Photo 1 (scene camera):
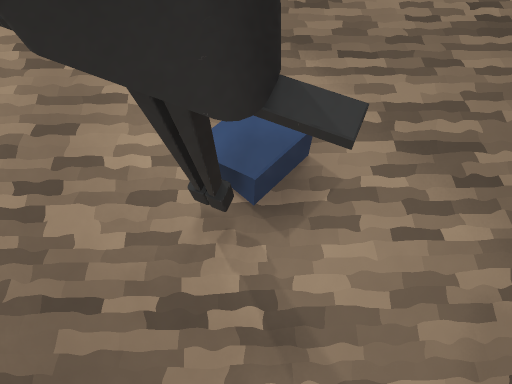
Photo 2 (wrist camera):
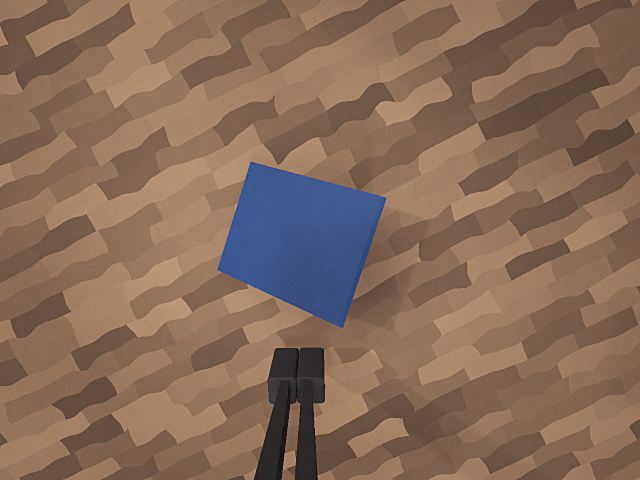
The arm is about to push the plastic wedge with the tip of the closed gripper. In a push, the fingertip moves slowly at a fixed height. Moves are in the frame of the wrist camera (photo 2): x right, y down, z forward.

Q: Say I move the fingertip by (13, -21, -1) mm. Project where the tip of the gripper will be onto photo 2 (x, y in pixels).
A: (329, 311)

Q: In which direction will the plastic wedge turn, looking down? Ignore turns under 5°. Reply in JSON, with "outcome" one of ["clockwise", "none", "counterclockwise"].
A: {"outcome": "counterclockwise"}

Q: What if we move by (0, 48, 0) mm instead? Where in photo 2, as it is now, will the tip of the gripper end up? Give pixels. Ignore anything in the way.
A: (299, 468)
